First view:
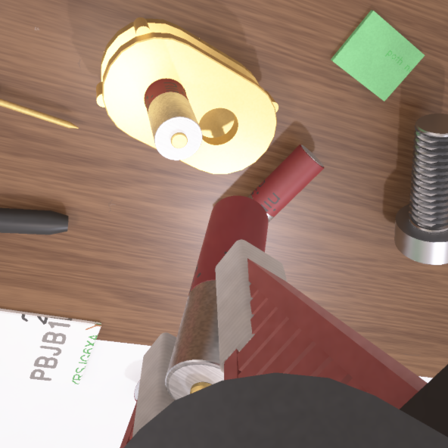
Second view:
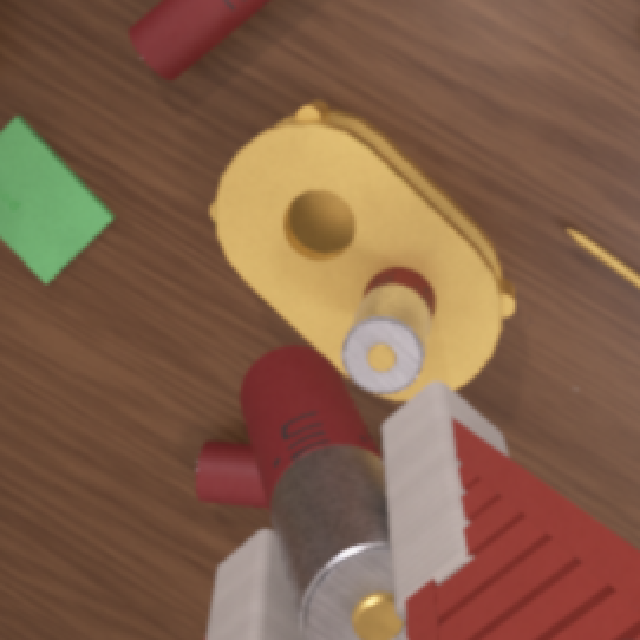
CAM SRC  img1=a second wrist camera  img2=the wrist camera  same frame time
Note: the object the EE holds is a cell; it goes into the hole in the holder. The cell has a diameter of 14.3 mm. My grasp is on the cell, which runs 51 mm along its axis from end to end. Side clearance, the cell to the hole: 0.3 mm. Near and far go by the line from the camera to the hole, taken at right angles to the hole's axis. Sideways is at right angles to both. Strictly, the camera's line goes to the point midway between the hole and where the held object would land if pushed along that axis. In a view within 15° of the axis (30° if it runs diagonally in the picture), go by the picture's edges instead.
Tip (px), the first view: [239, 218]
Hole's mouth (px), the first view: [218, 126]
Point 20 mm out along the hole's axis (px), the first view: [230, 152]
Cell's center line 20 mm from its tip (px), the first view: [228, 272]
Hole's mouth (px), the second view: [319, 225]
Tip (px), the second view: [290, 392]
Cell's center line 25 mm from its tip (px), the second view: [325, 480]
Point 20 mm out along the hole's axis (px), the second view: [300, 249]
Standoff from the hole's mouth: 67.0 mm
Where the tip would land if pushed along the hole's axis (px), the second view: [356, 266]
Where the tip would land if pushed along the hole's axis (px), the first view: [194, 111]
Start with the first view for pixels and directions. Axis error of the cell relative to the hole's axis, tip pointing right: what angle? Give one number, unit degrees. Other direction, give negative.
19
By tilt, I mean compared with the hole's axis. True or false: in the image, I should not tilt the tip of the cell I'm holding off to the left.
False
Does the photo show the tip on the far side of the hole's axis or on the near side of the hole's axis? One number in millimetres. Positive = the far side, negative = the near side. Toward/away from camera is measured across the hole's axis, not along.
-9.7
